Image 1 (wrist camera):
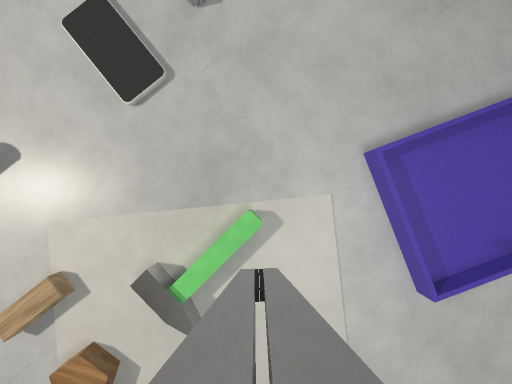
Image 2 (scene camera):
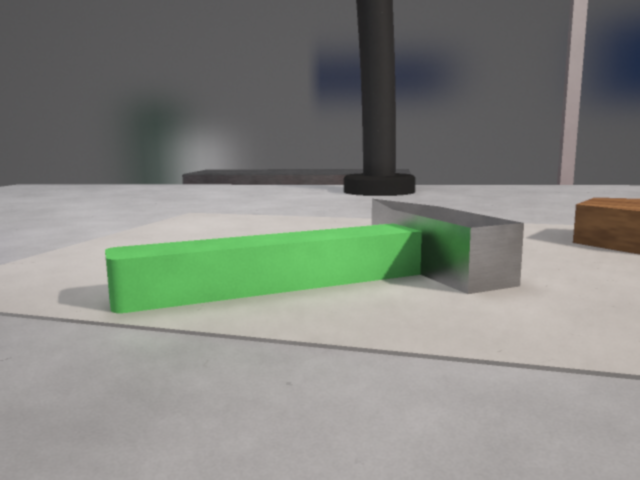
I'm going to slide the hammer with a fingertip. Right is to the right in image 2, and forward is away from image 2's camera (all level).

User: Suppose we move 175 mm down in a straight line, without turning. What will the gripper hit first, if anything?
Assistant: The hammer
